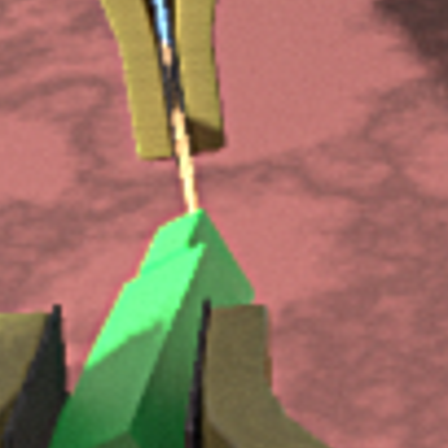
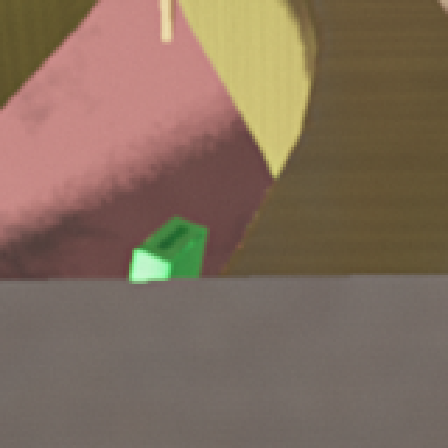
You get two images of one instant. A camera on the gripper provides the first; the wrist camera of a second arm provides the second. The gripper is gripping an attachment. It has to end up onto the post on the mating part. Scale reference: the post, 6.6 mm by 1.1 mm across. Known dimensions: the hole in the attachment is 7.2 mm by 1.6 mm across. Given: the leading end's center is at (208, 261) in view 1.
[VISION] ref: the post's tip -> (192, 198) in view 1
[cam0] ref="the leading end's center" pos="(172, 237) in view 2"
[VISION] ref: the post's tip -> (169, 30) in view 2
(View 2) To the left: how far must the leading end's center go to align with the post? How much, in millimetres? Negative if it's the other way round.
0
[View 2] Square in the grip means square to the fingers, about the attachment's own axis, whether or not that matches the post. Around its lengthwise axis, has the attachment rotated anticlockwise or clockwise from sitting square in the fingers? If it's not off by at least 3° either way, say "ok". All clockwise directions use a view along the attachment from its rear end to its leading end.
Anticlockwise
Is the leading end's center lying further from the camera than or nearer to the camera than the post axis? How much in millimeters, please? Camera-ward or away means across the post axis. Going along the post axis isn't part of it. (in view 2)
Nearer, 5 mm
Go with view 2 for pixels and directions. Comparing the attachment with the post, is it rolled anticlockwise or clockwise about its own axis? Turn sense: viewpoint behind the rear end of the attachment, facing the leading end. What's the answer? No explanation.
Anticlockwise
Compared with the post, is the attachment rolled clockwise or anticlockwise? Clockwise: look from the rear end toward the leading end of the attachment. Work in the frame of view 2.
Anticlockwise
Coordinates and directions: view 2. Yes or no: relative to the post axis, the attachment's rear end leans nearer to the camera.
Yes
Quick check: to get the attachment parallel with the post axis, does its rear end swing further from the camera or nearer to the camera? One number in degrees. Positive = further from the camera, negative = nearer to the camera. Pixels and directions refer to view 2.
6
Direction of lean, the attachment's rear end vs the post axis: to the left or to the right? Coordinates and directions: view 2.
Left
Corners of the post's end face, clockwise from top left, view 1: (184, 173), (193, 172), (200, 222), (192, 224)
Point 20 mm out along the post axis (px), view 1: (206, 266)
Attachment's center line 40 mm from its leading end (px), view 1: (150, 410)
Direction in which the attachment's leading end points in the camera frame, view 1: [0.04, -0.38, 0.93]
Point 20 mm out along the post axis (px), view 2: (173, 159)
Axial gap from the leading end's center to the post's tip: 29 mm
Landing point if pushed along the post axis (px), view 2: (166, 46)
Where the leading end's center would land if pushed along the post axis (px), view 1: (188, 162)
